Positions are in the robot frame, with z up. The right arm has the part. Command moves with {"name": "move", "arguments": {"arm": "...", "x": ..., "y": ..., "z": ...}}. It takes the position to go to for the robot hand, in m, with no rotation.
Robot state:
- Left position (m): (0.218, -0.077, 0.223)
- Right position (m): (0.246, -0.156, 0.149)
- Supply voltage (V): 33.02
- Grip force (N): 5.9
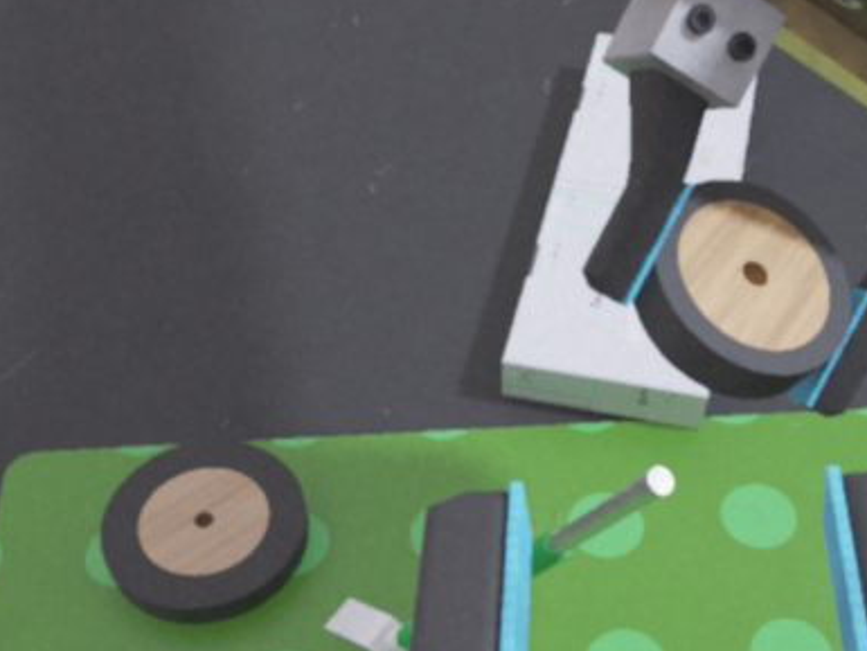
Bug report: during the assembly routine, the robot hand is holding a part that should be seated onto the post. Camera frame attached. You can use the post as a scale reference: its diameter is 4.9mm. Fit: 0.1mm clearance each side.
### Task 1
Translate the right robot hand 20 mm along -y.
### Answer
{"name": "move", "arguments": {"arm": "right", "x": 0.246, "y": -0.176, "z": 0.149}}
